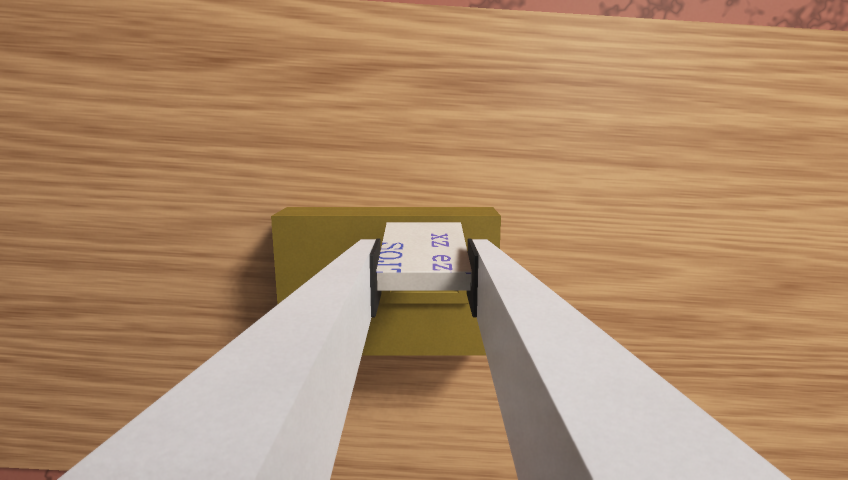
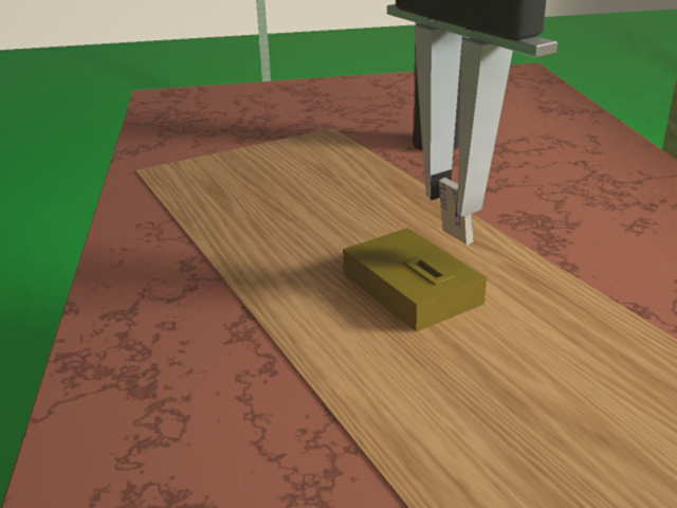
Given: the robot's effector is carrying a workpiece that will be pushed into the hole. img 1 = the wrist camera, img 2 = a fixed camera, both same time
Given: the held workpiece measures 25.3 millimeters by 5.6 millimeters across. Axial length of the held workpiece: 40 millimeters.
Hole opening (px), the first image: x=424, y=284
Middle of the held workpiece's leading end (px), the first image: x=423, y=230
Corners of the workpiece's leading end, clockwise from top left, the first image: x=386, y=222, x=460, y=222, x=460, y=237, x=387, y=237
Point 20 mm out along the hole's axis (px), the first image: x=424, y=302
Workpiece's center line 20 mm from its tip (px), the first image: x=423, y=252
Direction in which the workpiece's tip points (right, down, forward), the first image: [0.00, -0.36, 0.93]
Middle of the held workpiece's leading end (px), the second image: x=457, y=236
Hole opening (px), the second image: x=427, y=268
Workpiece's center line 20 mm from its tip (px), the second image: x=455, y=211
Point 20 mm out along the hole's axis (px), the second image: x=428, y=242
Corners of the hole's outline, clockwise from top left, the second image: x=412, y=261, x=419, y=259, x=443, y=275, x=436, y=277
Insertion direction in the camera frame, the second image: [0.03, 0.87, 0.49]
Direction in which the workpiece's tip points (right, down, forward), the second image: [0.15, 0.82, 0.55]
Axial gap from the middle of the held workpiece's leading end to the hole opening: 16.8 mm
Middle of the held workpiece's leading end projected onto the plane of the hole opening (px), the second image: x=456, y=257
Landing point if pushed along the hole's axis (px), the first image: x=423, y=220
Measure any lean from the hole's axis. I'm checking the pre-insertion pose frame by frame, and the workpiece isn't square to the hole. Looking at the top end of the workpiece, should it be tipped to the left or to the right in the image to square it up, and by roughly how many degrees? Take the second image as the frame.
To the right, about 6°
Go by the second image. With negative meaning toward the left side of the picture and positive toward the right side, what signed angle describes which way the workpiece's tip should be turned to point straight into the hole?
-6°
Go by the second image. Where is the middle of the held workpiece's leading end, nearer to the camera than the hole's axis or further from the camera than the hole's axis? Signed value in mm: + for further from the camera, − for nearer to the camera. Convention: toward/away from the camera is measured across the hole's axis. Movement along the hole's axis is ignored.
16.4
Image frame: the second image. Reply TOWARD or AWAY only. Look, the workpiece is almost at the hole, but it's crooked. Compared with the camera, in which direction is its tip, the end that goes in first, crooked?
AWAY
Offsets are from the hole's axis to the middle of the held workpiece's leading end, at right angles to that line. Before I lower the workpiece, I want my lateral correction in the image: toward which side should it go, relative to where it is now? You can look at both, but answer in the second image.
The left.
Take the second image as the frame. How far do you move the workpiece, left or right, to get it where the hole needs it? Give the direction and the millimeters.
19.2 mm left
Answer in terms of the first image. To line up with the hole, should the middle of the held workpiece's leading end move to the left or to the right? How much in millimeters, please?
Right, 0.1 mm
